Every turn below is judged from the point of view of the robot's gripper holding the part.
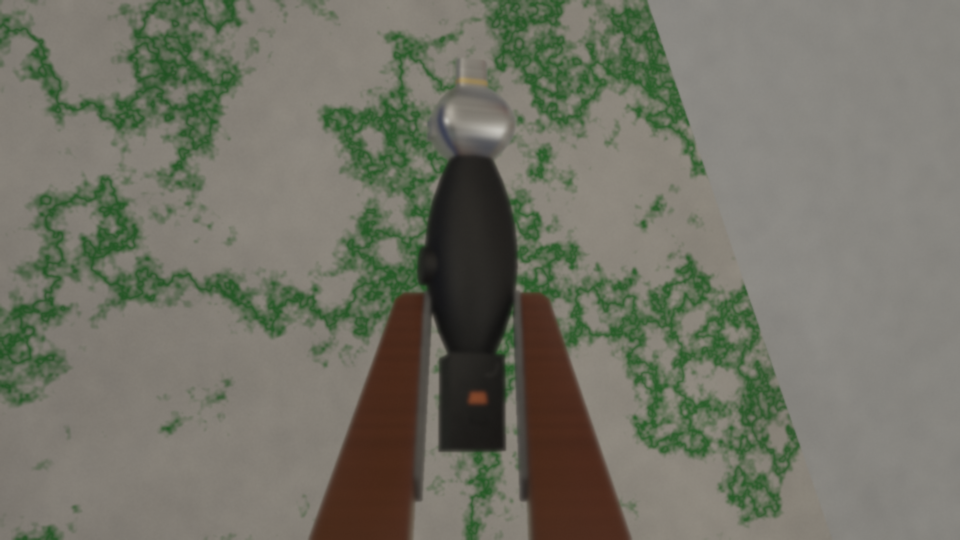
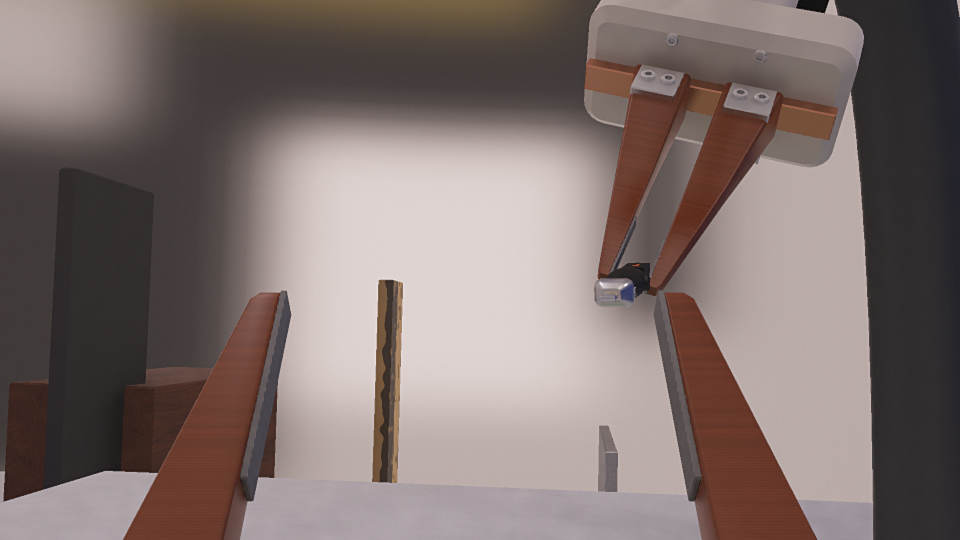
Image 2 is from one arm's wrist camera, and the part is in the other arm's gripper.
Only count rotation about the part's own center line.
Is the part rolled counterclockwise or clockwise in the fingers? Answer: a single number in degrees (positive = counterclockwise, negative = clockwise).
-15
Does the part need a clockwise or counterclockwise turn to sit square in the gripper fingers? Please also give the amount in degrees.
Counterclockwise, 15°
